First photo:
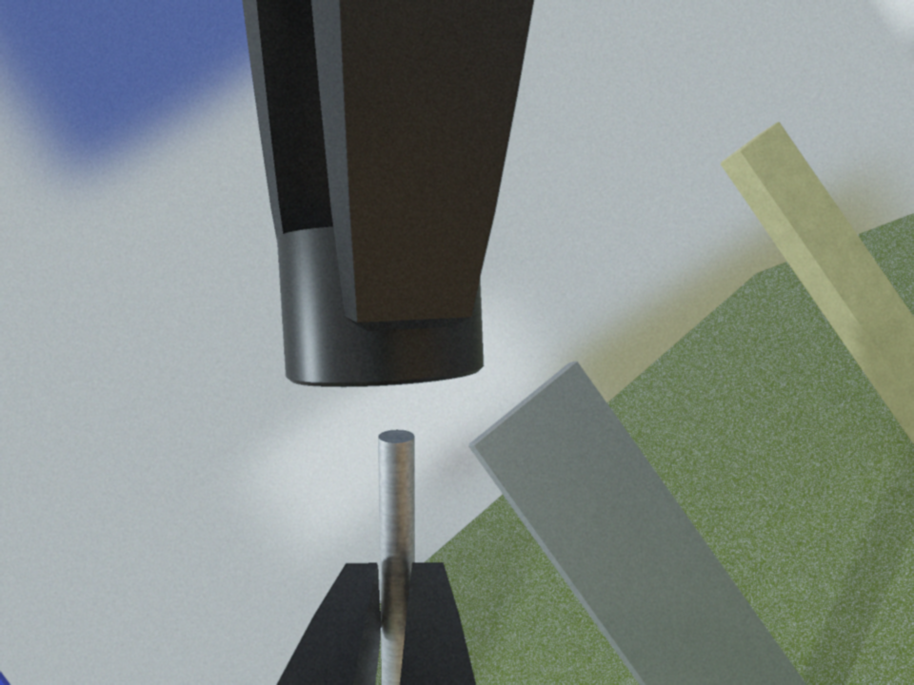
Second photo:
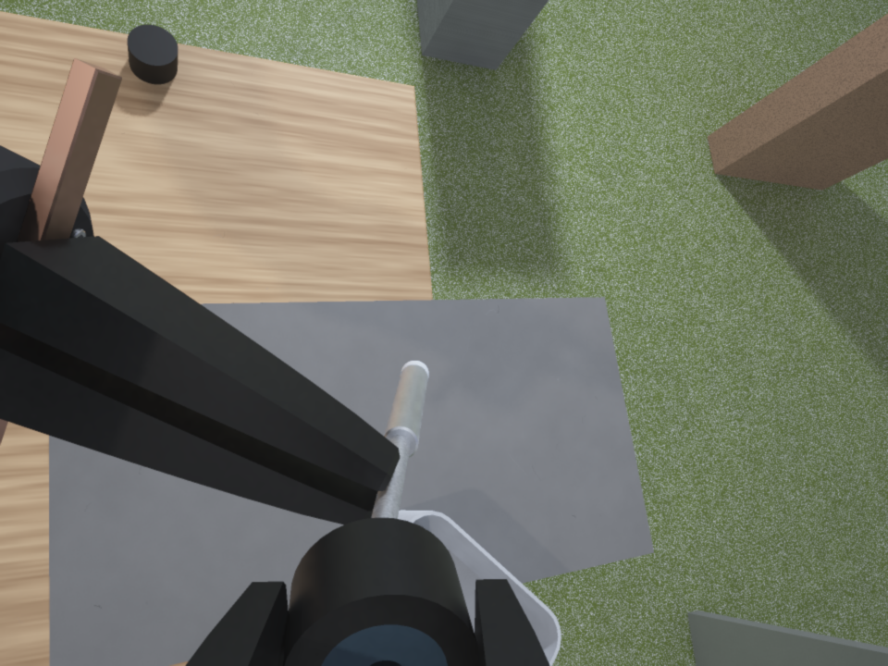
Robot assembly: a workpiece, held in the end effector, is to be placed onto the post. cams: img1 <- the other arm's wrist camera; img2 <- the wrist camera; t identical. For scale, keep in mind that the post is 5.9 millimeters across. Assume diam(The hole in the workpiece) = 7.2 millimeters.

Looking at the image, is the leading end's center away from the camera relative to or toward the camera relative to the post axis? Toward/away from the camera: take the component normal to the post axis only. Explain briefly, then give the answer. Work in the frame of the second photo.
The second photo: leading end at (375, 588), post at (375, 560)
The first photo: leading end at (386, 374), post at (396, 436)
Let g be the gap along the axis, d the offset away from the second photo's camera, and s the offset to the right in the second photo
s ≈ 1.0 mm
In the second photo it looks 4.7 mm out along the axis: 0.57 g + 0.82 d - 0.01 s = 4.7
In the first photo it looks 9.6 mm out along the axis: 0.93 g + 0.06 d + 0.37 s = 9.6
Solving: g = 10.0 mm, d = -1.2 mm
So: toward
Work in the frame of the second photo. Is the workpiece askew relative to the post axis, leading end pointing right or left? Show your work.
Leading end at (375, 588)
10 mm back along its center line: (378, 626)
If it were straight, that would be at (367, 625)
The difference has a component of 10.8 px right
At about 5.87 px/mm, that's 10.8 / 5.87 = 1.8 mm
Its back end leans asin(1.8 / 10) = 10° that way, so its leading end points left
So: left
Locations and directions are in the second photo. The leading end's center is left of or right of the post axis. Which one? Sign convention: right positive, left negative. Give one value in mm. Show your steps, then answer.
Leading end at (375, 588), post at (375, 560)
Gap along the axis ≈ 10.0 mm
Pushed straight on, it lands at (381, 556)
Its miss has a component of 5.0 px right
Scale that way ≈ 4.97 px/mm
Offset = 5.0 / 4.97 = 1.0 mm
So: 1.0
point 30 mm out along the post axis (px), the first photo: (394, 246)
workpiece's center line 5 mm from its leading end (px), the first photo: (385, 342)
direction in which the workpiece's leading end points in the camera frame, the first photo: [0.04, 1.00, 0.07]
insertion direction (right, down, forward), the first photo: [-0.01, 0.97, 0.24]
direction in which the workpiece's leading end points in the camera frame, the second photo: [-0.16, -0.27, 0.95]
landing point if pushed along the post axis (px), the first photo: (387, 434)
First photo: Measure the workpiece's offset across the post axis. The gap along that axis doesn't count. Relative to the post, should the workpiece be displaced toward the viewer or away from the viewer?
Toward the viewer
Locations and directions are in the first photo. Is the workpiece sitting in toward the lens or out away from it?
out
